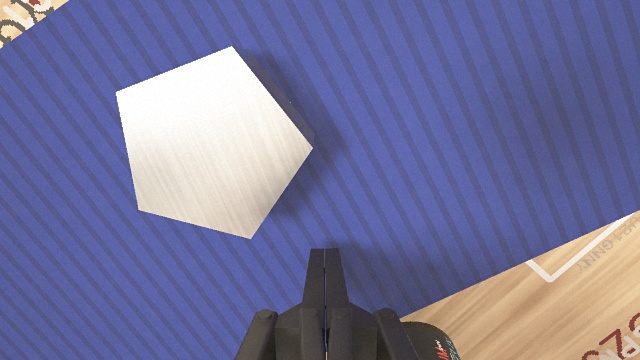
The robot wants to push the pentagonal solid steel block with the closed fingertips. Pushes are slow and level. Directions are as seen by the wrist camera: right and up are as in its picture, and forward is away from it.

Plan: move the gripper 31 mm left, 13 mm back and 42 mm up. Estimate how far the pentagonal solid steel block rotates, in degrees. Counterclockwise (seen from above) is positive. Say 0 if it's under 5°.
0
